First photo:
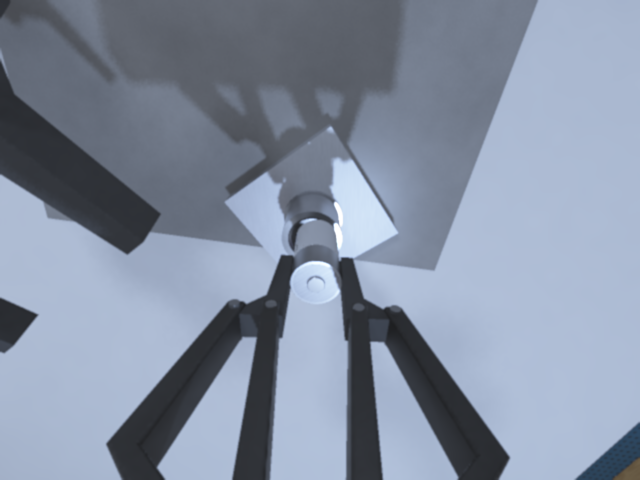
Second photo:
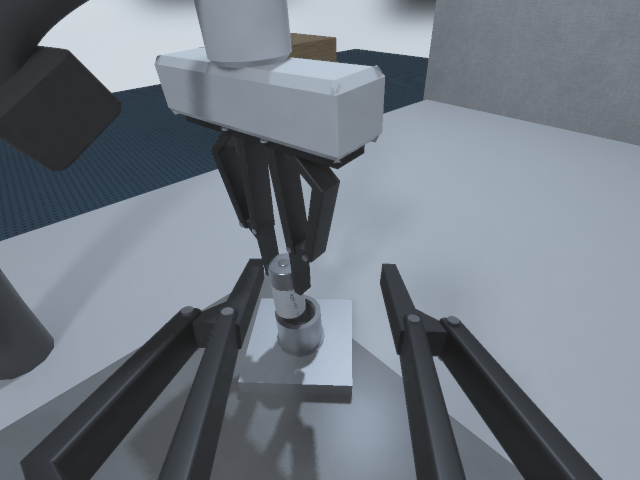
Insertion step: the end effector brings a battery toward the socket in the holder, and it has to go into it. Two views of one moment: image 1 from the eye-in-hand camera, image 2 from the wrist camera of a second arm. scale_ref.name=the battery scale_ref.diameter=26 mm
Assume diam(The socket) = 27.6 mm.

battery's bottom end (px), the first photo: (316, 238)
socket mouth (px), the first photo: (311, 239)
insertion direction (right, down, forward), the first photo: [0.01, -0.46, 0.89]
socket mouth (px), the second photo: (297, 311)
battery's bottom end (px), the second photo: (290, 307)
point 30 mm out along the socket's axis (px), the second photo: (294, 286)
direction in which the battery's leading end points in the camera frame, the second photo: [0.04, 0.80, 0.60]
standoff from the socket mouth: 6 mm
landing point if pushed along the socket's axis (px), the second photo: (291, 312)
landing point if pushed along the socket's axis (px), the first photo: (317, 233)

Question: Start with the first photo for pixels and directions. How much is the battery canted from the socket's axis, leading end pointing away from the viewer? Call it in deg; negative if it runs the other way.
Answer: 0.0

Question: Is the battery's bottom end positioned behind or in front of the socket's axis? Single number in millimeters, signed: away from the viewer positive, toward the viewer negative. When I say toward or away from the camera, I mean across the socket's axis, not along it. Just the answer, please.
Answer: -4

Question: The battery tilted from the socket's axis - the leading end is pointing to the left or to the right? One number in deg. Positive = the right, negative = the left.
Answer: -0.7
